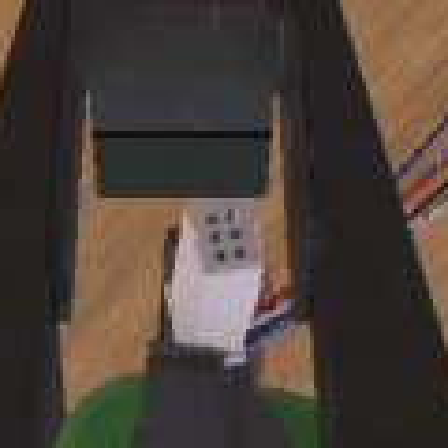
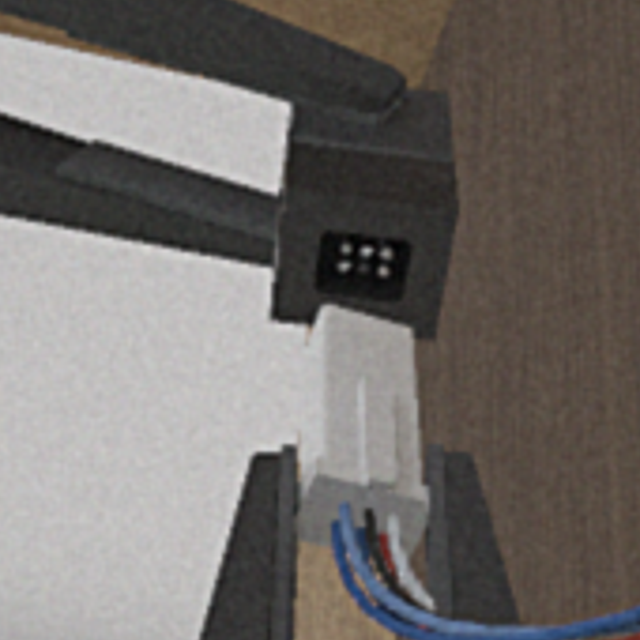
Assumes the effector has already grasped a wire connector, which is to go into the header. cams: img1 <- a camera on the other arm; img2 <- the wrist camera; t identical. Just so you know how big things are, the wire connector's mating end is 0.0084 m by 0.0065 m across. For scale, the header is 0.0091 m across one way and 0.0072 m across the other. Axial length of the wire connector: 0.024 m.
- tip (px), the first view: (225, 233)
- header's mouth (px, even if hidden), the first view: (181, 113)
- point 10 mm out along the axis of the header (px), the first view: (181, 165)
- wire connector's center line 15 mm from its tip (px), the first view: (211, 292)
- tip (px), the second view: (357, 343)
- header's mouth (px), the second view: (362, 266)
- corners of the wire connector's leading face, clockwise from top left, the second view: (323, 301), (414, 327), (389, 383), (300, 358)
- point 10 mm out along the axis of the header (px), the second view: (362, 317)
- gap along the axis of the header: 22.3 mm
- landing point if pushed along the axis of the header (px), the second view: (357, 226)
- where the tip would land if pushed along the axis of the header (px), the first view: (229, 123)

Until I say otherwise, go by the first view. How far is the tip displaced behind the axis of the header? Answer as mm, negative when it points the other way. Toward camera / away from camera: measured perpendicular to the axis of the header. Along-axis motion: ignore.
-1.0

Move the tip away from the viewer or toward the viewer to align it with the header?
away

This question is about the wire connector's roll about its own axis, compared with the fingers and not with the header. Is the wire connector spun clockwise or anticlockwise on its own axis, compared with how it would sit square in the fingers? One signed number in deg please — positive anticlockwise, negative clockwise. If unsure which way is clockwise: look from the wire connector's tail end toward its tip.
-20

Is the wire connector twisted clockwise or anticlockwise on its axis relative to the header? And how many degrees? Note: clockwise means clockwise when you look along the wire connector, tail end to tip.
clockwise, 12°

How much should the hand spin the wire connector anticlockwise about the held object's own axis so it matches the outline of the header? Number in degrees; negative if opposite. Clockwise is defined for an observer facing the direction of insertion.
12
